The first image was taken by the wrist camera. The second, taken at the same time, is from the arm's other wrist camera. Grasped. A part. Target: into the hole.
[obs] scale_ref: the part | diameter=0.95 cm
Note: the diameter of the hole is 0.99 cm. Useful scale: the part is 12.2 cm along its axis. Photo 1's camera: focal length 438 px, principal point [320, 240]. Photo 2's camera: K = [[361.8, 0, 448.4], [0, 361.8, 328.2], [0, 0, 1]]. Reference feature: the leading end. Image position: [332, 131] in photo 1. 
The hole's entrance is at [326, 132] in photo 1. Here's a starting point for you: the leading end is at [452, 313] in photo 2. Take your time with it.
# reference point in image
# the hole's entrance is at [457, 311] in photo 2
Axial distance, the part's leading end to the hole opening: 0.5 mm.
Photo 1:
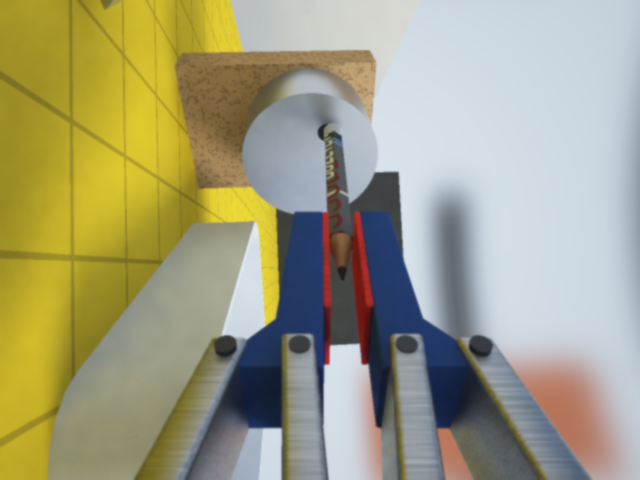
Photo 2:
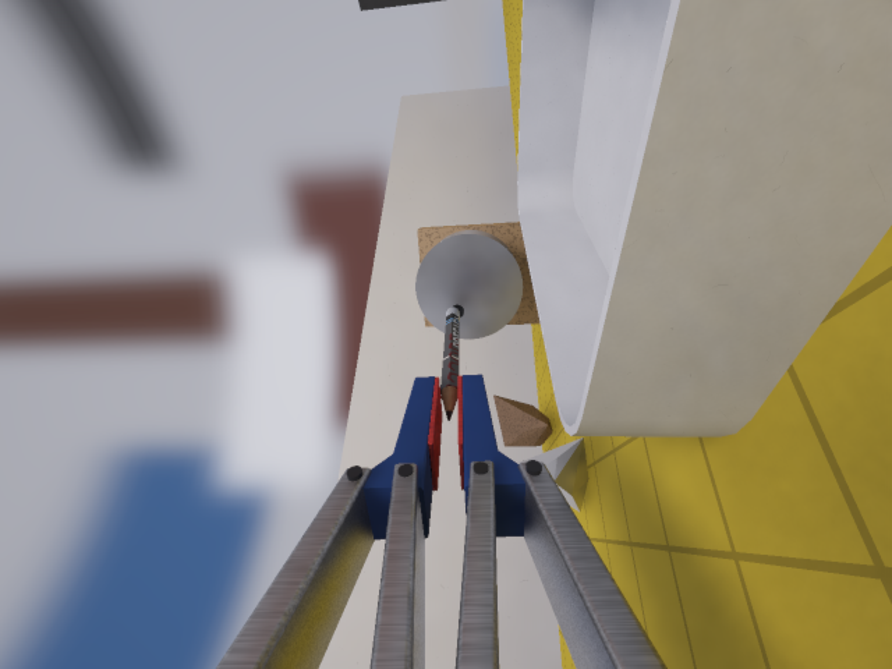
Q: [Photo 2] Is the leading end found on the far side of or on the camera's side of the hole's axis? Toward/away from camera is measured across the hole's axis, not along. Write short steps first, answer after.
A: Photo 2: leading end at [452, 313], hole at [457, 311]
Photo 1: leading end at [332, 131], hole at [326, 132]
Let g be the gap along the axis, d the offset away from photo 2's camera, and s the offset to the right in photo 2
s ≈ -2.7 mm
In photo 2 it looks 1.9 mm out along the axis: 0.29 g + 0.96 d + 0.02 s = 1.9
In photo 1 it looks -0.1 mm out along the axis: 0.43 g - 0.8 d - 0.43 s = -0.1
Solving: g = 0.5 mm, d = 1.9 mm
=> Far side

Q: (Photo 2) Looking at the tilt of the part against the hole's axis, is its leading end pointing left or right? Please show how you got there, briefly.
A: Leading end at [452, 313]
50 mm back along its center line: [451, 343]
If it were straight, that would be at [445, 337]
The difference has a component of 7.5 px right
At about 1.72 px/mm, that's 7.5 / 1.72 = 4.4 mm
Its back end leans asin(4.4 / 50) = 5° that way, so its leading end points left
=> Left

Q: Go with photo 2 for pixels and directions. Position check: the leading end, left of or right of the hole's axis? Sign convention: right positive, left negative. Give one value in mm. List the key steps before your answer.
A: Leading end at [452, 313], hole at [457, 311]
Gap along the axis ≈ 0.5 mm
Pushed straight in, it lands at [452, 312]
Its miss has a component of 3.8 px left
Scale that way ≈ 1.41 px/mm
Offset = 3.8 / 1.41 = 2.7 mm
=> -2.7

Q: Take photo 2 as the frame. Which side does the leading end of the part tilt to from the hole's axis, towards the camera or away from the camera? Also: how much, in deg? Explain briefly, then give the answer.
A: If it were straight, the part would be seen about 17° from end-on
It's seen about 21° from end-on
Its back end leans 21 - 17 = 4° away from the camera, so its leading end points towards the camera
=> Towards, 4°
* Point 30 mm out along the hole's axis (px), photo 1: [331, 160]
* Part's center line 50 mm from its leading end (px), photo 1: [335, 173]
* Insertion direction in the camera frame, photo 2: [0.09, -0.33, 0.94]
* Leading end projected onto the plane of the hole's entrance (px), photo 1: [332, 130]

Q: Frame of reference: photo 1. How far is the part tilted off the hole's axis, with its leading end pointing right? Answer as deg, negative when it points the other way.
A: 3

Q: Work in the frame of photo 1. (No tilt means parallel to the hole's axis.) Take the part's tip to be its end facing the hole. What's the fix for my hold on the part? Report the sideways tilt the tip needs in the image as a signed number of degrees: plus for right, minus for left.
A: -3°
